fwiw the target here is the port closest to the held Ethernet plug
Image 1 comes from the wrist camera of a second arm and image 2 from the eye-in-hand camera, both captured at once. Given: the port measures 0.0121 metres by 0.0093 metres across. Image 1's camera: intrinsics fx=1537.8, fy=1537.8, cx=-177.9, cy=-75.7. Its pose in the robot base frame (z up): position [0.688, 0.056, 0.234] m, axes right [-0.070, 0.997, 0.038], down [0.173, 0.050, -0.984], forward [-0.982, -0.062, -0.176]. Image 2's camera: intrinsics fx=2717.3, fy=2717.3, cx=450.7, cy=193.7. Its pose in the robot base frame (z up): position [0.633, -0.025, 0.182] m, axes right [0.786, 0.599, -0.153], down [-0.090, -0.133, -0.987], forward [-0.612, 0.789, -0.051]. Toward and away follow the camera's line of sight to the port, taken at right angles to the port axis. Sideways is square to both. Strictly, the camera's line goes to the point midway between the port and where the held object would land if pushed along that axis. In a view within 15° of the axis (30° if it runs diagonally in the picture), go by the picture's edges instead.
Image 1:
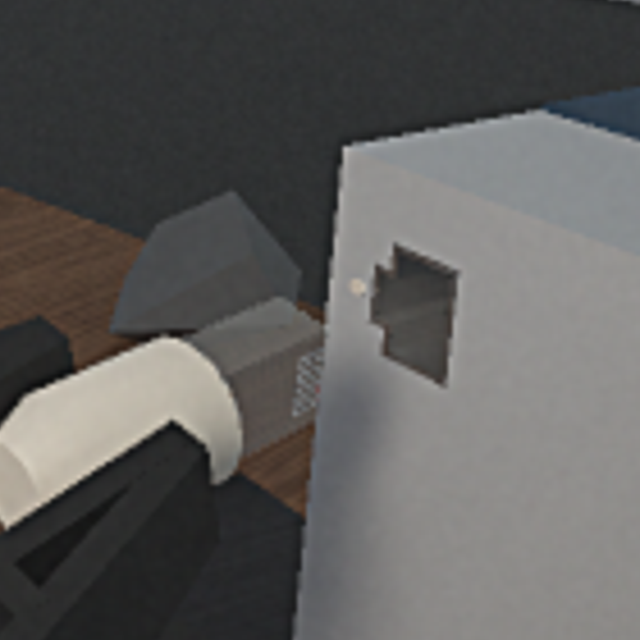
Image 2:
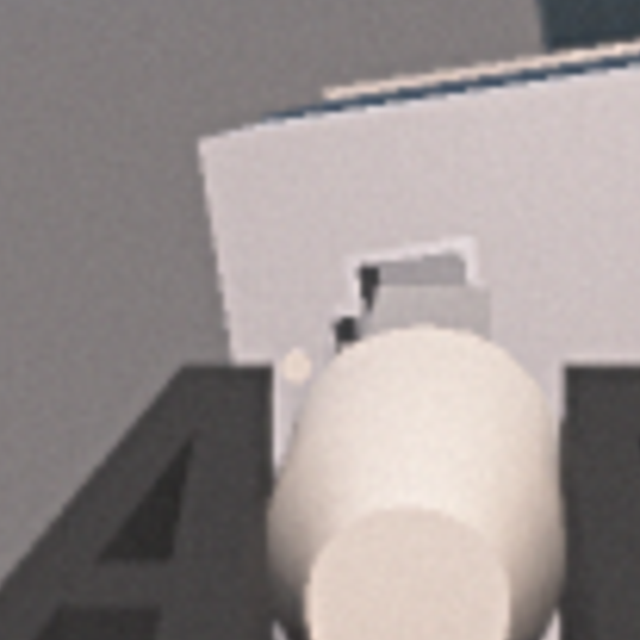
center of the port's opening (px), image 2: (423, 348)
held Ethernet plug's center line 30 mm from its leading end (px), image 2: (414, 548)
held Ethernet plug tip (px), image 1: (299, 357)

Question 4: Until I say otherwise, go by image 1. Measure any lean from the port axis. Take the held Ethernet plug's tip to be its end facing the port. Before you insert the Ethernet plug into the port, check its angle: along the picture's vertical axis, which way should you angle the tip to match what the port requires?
Down
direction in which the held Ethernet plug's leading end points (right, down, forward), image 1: [0.86, -0.20, 0.48]
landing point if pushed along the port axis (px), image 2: (453, 340)
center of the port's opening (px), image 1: (419, 314)
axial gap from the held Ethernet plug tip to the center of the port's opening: 21.4 mm
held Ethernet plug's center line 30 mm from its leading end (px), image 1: (76, 460)
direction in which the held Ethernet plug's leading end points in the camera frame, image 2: [0.02, -0.20, 0.98]

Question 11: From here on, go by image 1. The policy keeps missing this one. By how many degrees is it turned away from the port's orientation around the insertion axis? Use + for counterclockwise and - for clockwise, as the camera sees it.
-10°

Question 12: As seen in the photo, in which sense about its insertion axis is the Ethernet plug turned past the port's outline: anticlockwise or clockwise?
clockwise

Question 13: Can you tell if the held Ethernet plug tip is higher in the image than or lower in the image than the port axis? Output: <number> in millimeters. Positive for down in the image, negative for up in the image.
1.0
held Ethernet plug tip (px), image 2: (434, 382)

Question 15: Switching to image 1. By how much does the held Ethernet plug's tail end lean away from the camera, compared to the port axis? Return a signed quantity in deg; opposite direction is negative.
4

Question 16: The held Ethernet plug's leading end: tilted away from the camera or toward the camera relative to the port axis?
toward

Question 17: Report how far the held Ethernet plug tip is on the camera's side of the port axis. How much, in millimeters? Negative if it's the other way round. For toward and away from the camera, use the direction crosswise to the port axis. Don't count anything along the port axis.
1.8

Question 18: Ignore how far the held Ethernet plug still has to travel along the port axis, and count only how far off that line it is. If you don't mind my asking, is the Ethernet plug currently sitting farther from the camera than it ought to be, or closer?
closer
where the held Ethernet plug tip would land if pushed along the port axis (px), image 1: (434, 319)
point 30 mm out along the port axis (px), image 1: (225, 367)
